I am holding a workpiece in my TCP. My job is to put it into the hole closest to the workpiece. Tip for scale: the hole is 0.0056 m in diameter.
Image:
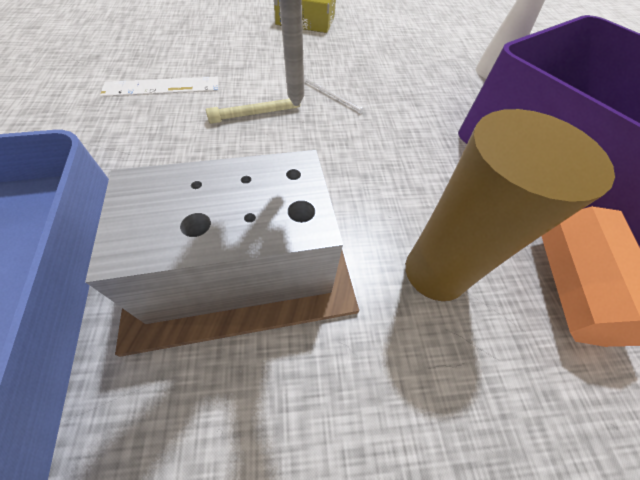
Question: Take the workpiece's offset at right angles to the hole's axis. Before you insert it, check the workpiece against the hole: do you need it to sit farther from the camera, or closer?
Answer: Closer
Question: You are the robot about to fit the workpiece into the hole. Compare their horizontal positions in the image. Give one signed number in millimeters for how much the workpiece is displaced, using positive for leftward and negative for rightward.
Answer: -1.3 mm
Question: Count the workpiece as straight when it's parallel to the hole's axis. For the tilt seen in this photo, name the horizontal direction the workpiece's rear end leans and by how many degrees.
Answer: Left, 3°
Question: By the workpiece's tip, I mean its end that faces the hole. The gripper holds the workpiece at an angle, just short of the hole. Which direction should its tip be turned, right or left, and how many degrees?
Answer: Left, 3 degrees
